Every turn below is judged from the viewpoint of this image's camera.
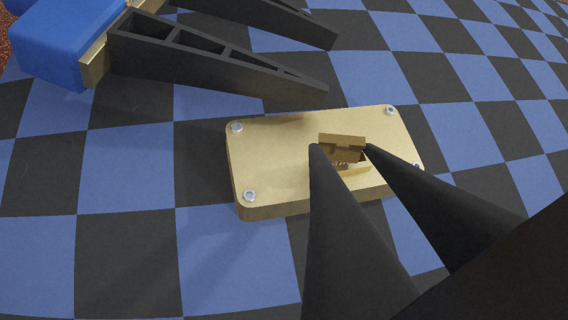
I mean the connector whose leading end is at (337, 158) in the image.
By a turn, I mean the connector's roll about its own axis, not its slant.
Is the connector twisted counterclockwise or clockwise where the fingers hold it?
clockwise
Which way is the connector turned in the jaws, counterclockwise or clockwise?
clockwise
